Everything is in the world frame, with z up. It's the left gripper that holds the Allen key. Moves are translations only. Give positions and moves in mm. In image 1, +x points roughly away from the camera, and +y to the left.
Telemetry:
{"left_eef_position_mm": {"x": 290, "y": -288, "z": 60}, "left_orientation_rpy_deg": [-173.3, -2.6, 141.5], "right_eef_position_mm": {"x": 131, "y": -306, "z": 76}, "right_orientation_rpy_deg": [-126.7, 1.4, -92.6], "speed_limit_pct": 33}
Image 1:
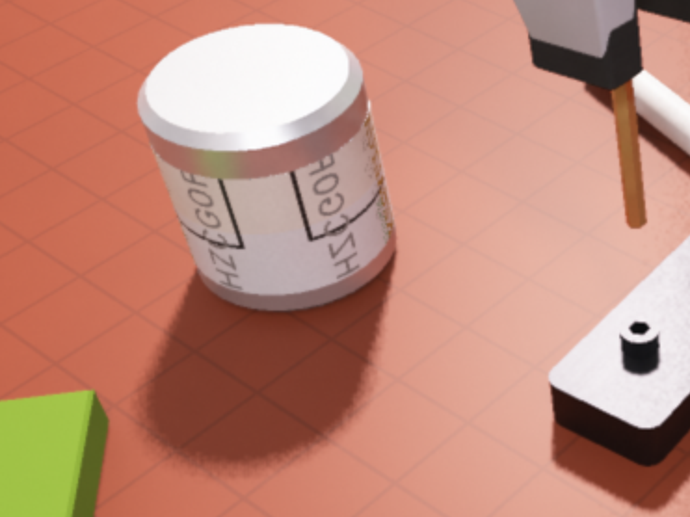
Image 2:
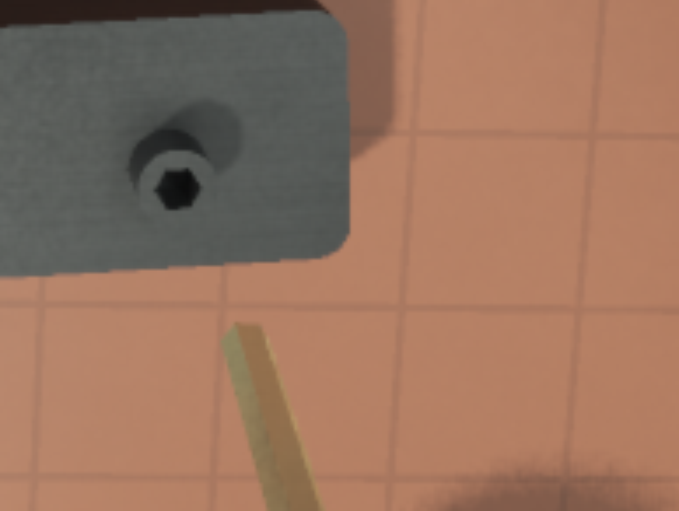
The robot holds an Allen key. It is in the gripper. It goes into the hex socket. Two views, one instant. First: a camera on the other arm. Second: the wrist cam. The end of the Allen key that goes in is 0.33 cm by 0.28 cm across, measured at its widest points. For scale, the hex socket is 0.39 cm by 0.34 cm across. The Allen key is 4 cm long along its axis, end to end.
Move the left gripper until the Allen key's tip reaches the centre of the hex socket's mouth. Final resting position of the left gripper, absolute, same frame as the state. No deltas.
{"x": 290, "y": -288, "z": 39}
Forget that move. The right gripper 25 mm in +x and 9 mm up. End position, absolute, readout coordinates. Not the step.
{"x": 156, "y": -306, "z": 85}
